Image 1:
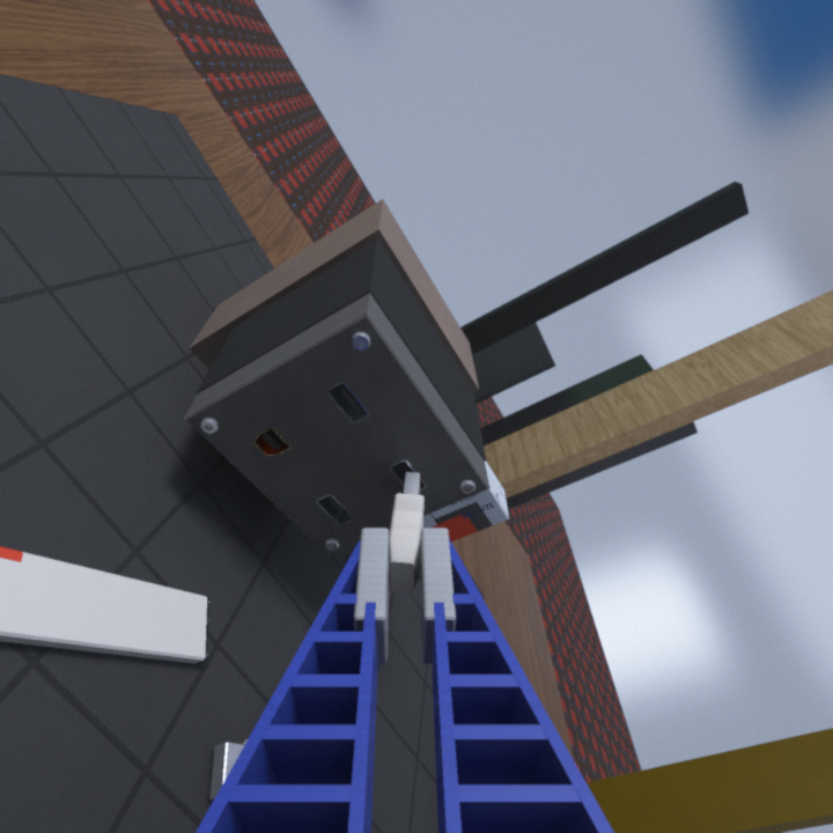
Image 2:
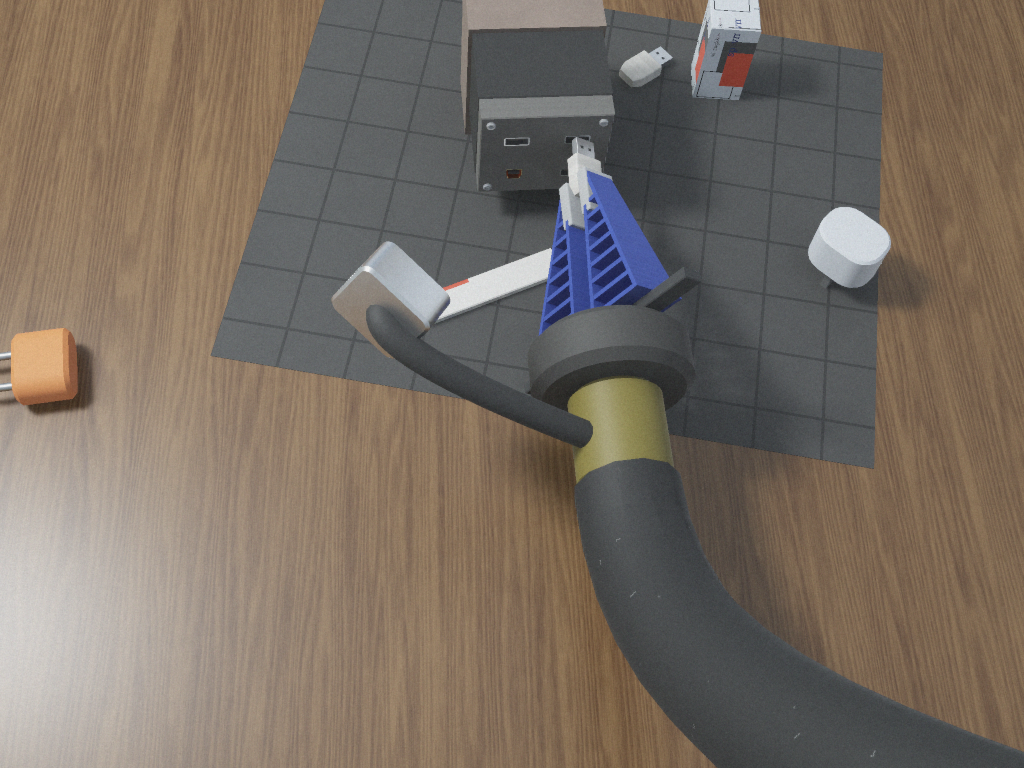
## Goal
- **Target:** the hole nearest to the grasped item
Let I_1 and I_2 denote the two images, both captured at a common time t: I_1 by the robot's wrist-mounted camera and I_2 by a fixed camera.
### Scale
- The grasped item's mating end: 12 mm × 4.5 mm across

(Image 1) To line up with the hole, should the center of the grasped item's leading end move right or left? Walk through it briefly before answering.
Tip at (412, 485), hole at (408, 477)
Gap along the axis ≈ 1.5 mm
Pushed straight in, it lands at (412, 482)
Its miss has a component of 4.4 px right
Scale that way ≈ 3.13 px/mm
Offset = 4.4 / 3.13 = 1.4 mm
Answer: left

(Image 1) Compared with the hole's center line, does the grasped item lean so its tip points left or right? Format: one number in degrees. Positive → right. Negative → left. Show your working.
Tip at (412, 485)
30 mm back along its center line: (403, 562)
If it were straight, that would be at (414, 562)
The difference has a component of 10.5 px left
At about 3.67 px/mm, that's 10.5 / 3.67 = 2.9 mm
Its back end leans asin(2.9 / 30) = 6° that way, so its tip points right
Answer: 6

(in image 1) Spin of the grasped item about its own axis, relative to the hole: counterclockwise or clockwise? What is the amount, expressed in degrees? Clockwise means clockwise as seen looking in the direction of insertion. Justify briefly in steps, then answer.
Across its tip, its midline runs from (405, 485) to (419, 486)
Matched to the hole, that would run from (406, 488) to (418, 483)
So it's rolled about 31° clockwise
Answer: clockwise, 31 deg

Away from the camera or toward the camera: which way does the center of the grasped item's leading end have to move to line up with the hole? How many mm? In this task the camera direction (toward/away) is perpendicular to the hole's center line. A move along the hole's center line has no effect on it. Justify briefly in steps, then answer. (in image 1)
Image 1: tip at (412, 485), hole at (408, 477)
Image 2: tip at (582, 141), hole at (577, 139)
Let g be the gap along the axis, d the offset away from image 1's camera, and s the offset to the right in image 1
s ≈ 1.4 mm
In image 1 it looks 2.8 mm out along the axis: 0.67 g + 0.74 d = 2.8
In image 2 it looks 2.8 mm across the axis (right is positive): 0.75 d + 0.66 s = 2.8
Solving: g = 1.4 mm, d = 2.5 mm
Answer: toward, 2.5 mm
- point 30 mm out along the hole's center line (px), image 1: (409, 552)
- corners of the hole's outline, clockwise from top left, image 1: (390, 467), (404, 460), (425, 486), (411, 492)
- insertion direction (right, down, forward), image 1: [0.00, -0.58, 0.81]
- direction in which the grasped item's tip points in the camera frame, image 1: [0.09, -0.59, 0.80]
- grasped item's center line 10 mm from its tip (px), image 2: (583, 157)
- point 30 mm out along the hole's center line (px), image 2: (583, 183)
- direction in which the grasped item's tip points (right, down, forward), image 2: [-0.04, -0.92, 0.38]
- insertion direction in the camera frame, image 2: [-0.08, -0.89, 0.46]
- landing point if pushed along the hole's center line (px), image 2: (582, 139)

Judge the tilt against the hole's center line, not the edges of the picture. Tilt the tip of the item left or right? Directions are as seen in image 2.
Left

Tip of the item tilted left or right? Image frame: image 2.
Right
